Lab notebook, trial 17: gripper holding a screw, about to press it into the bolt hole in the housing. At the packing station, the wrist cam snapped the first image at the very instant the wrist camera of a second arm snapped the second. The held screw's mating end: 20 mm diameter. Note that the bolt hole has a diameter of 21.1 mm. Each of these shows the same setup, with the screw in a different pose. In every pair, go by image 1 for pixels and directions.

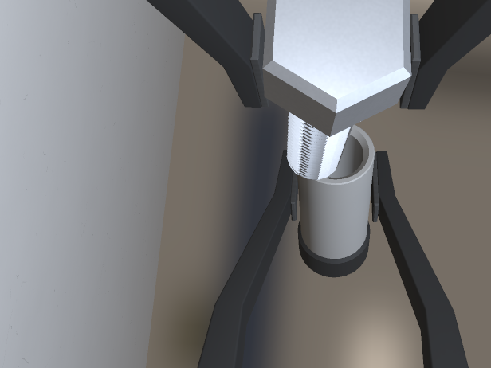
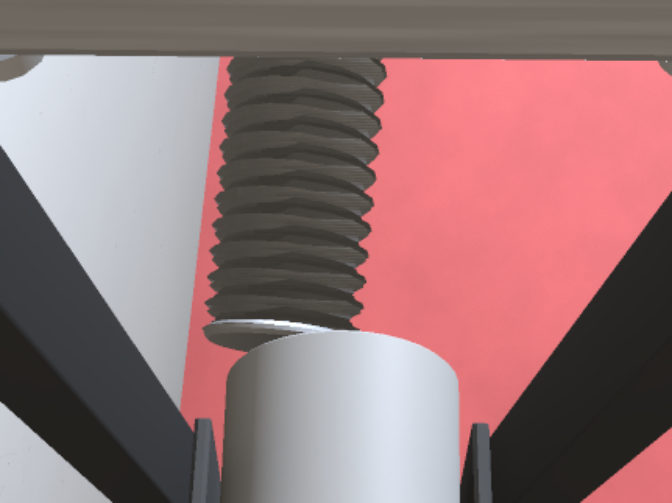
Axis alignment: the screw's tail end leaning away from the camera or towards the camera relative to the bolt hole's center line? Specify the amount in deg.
20 degrees towards
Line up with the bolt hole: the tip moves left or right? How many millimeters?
7.8 mm right
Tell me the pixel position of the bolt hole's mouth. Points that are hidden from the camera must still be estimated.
(335, 150)
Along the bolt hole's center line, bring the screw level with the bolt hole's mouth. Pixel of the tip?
(313, 159)

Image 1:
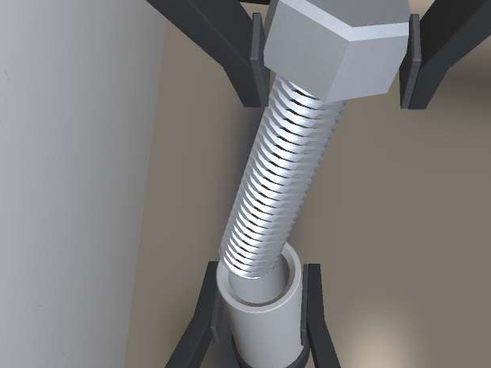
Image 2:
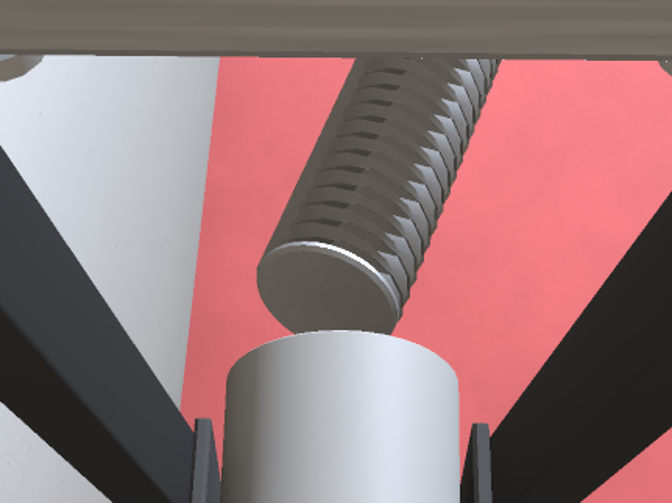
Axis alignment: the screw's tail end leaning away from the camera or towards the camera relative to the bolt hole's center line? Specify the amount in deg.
5 degrees away
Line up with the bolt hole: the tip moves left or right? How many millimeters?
2.3 mm right
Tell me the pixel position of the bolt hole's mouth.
(258, 271)
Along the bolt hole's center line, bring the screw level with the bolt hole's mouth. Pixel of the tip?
(251, 270)

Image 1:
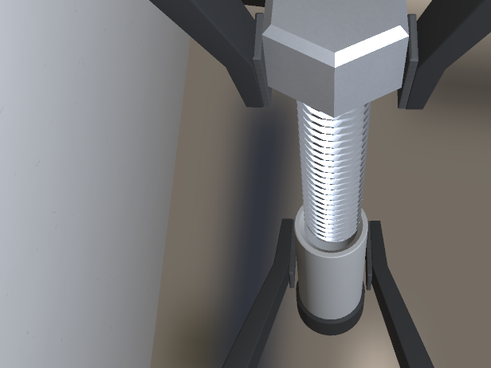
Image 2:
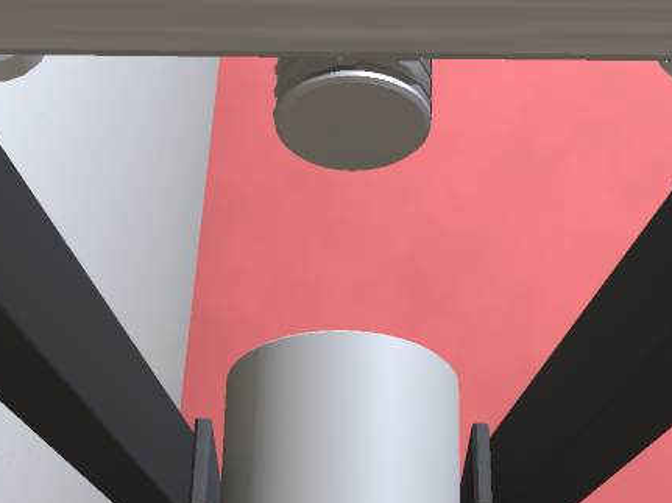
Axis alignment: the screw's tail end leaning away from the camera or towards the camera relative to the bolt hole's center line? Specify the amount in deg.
3 degrees towards
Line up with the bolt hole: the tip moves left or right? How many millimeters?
0.6 mm left
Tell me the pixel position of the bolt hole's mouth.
(330, 223)
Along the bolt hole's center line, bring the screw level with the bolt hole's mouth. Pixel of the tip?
(332, 255)

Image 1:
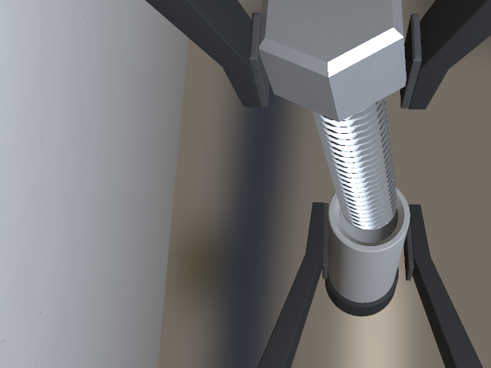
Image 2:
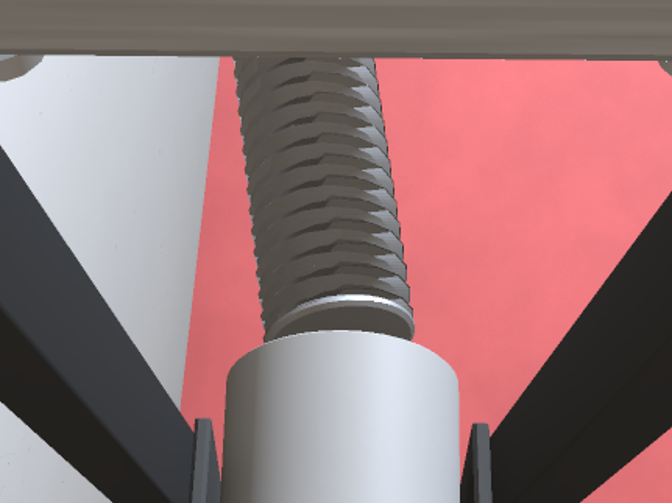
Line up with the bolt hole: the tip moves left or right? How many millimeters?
0.3 mm right
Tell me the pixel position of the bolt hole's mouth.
(368, 212)
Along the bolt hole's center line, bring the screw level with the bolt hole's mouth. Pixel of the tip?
(368, 212)

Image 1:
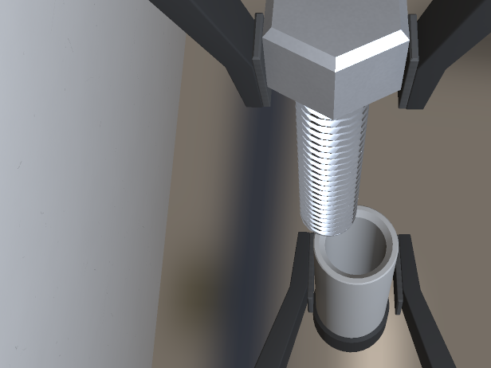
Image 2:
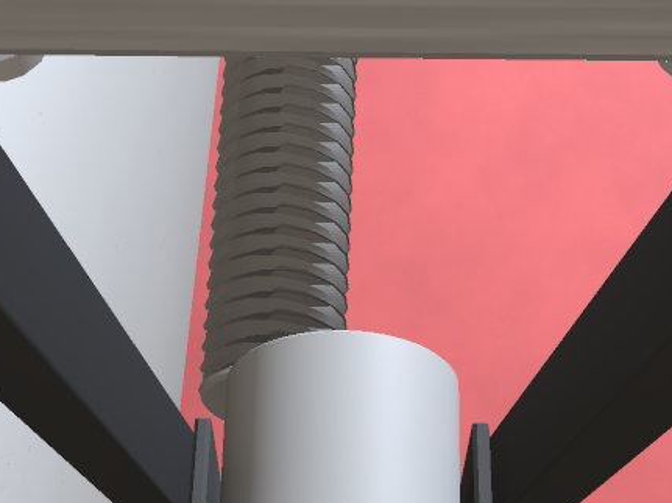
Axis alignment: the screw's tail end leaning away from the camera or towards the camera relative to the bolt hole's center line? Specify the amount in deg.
1 degree towards
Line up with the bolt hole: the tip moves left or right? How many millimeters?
9.8 mm right
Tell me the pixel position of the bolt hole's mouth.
(355, 242)
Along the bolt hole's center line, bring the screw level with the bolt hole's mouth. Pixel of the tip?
(328, 214)

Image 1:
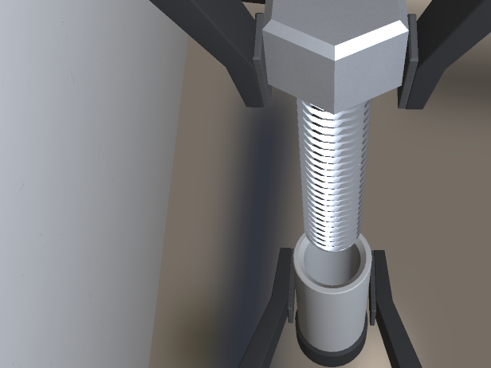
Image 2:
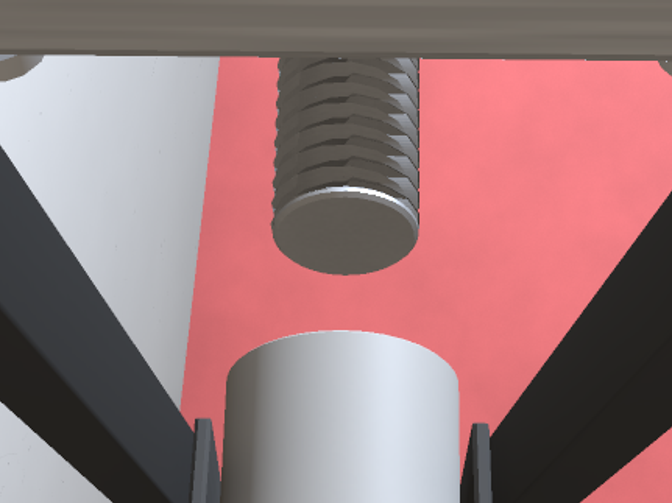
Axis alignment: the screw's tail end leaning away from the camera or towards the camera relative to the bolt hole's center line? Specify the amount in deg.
0 degrees
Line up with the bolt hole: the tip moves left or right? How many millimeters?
0.0 mm
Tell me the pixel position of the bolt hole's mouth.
(332, 255)
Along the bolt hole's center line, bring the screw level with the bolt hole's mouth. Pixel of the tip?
(332, 255)
